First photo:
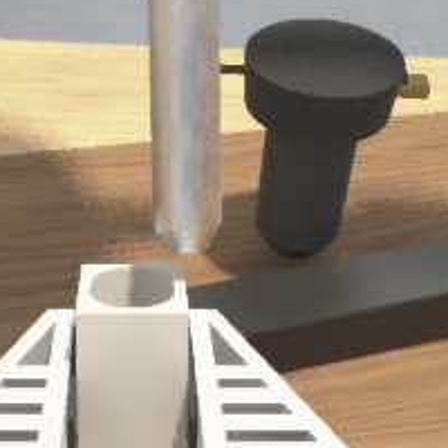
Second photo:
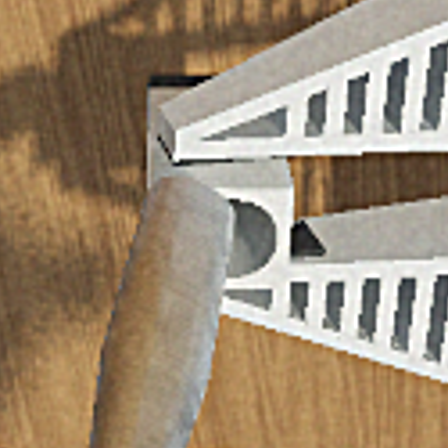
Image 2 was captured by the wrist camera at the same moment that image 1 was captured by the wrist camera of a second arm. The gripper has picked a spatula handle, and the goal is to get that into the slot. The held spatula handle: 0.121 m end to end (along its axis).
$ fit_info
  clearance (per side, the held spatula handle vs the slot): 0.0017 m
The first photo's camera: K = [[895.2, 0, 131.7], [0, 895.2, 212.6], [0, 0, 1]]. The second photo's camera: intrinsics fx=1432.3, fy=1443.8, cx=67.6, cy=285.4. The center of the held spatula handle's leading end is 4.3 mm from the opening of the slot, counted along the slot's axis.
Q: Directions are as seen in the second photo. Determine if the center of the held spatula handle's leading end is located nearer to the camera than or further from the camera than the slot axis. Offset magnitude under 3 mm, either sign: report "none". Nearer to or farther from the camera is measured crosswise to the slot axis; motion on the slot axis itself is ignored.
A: nearer

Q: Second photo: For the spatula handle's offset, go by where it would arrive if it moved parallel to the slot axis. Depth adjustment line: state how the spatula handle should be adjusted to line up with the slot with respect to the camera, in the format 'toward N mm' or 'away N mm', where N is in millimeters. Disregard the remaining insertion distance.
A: away 9.3 mm

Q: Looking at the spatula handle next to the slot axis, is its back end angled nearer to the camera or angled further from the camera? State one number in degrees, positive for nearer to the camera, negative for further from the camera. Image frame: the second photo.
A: 0

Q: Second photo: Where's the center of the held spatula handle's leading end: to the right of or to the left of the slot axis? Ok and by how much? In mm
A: left, 3.4 mm

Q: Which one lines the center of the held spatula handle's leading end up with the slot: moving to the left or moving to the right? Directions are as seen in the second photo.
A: right

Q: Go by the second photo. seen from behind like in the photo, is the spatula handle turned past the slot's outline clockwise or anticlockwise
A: clockwise

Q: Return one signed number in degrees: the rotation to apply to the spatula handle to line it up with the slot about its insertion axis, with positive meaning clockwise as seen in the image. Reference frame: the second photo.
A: -24
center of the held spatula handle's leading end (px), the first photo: (187, 248)
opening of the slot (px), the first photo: (132, 286)
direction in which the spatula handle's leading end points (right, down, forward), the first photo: [0.03, 0.99, 0.15]
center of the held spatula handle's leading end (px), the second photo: (192, 198)
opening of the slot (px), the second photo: (221, 239)
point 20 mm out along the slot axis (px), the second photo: (232, 312)
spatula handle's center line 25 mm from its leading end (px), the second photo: (170, 294)
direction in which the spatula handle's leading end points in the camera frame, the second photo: [0.18, -0.52, 0.84]
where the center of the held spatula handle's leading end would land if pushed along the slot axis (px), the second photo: (190, 184)
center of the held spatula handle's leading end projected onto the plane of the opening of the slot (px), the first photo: (187, 274)

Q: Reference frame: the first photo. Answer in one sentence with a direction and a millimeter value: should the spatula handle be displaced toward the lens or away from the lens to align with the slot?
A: It should be displaced 5.1 mm toward the lens.

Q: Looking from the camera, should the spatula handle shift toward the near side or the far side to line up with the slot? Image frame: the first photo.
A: Near side
